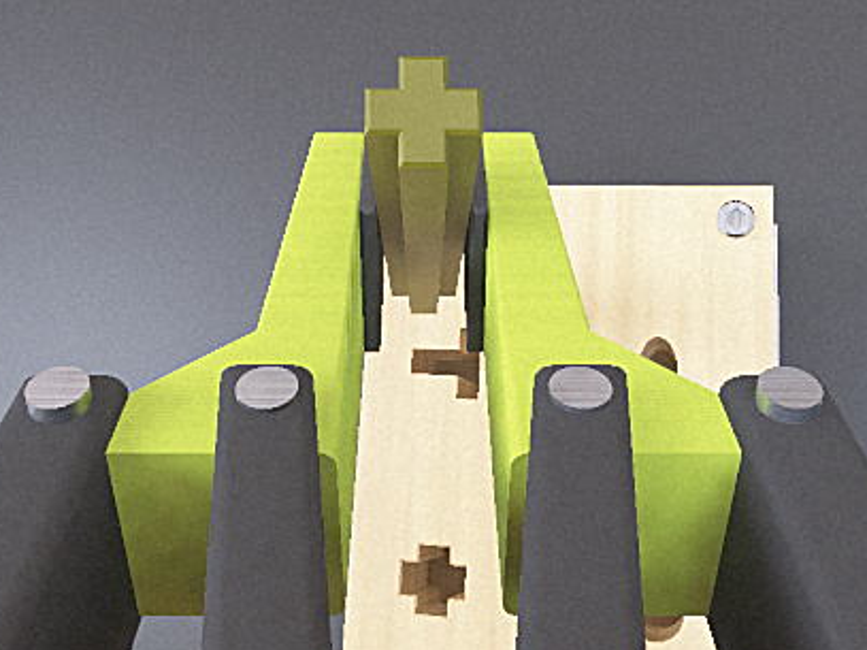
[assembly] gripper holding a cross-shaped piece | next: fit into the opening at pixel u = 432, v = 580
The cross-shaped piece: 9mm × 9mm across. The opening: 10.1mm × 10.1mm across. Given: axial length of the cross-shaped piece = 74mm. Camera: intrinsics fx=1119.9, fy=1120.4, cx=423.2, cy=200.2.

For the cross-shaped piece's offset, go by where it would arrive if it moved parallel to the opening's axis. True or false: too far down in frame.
False

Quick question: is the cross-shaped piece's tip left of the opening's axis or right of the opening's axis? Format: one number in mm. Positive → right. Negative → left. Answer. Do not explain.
4.3

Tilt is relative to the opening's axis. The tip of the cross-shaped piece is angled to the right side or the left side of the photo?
It is angled to the left side.
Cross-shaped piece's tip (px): (423, 283)
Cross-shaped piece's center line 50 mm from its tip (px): (423, 191)
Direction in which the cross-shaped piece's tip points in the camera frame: [0.00, 0.25, 0.97]

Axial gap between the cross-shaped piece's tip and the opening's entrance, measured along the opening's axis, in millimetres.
Hard to tell when looking along the axis: roughly 10 to 29 mm. A look from the side would help.
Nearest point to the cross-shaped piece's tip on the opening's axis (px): (392, 594)
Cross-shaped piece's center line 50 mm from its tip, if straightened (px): (302, 196)
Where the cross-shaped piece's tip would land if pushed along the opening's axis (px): (458, 307)
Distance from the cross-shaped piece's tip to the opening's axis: 41.7 mm
